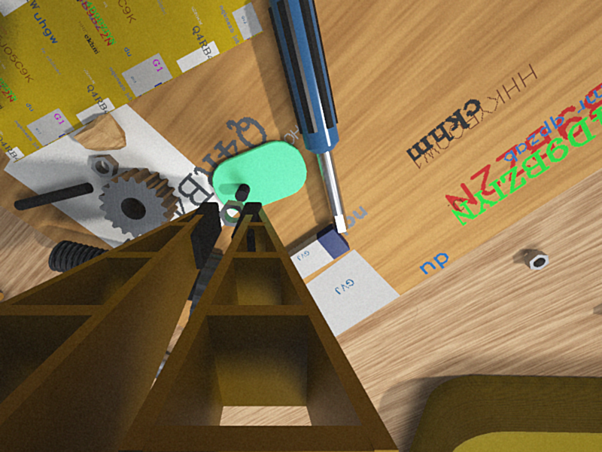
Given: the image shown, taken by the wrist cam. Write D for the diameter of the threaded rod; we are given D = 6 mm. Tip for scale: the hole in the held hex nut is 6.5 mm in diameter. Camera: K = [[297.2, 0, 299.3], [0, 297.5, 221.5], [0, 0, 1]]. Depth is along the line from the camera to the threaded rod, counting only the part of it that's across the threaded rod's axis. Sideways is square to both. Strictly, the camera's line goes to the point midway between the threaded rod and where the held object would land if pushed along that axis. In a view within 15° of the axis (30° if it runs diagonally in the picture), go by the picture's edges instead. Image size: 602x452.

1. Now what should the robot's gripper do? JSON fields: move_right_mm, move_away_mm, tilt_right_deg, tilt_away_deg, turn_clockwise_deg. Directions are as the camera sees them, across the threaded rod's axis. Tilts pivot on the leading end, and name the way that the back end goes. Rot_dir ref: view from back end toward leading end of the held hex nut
{"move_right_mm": -0.2, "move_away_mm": -0.1, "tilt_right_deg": 0, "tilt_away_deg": 0, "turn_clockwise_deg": 0}
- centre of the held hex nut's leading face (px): [234, 210]
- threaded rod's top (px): [240, 196]
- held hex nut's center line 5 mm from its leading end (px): [232, 215]
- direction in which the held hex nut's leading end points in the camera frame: [0.00, -0.45, 0.89]
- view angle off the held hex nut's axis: 27°
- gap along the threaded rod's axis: 0.0155 m
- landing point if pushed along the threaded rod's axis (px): [241, 196]
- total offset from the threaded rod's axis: 0.0002 m
